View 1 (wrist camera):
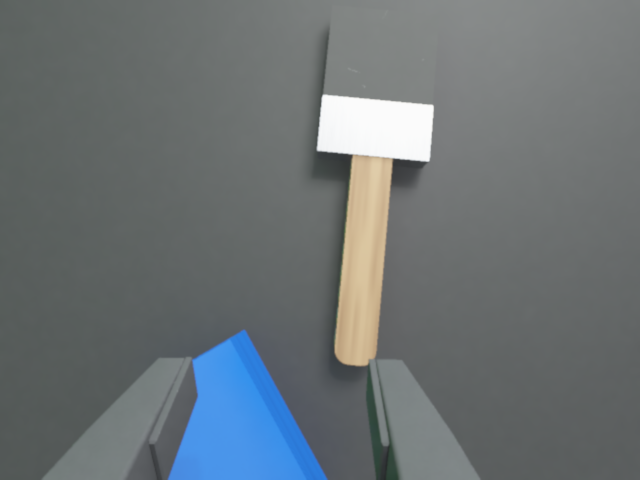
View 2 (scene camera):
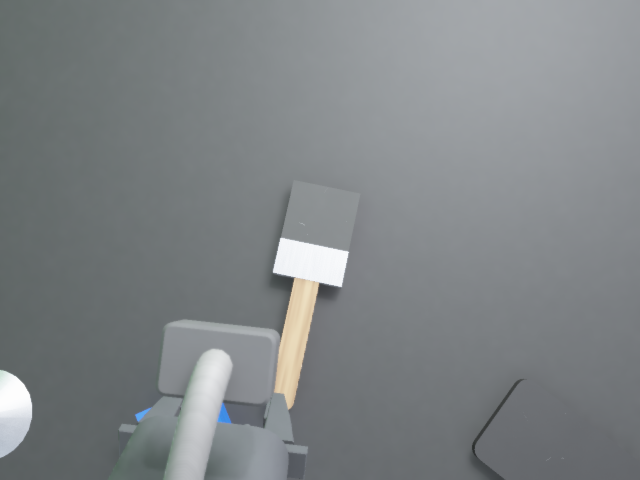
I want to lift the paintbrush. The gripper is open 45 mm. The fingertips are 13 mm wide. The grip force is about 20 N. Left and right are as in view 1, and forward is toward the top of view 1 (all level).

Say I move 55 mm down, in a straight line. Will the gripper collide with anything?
Yes.

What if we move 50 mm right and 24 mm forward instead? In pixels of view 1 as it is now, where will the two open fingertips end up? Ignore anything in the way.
[383, 284] and [550, 286]
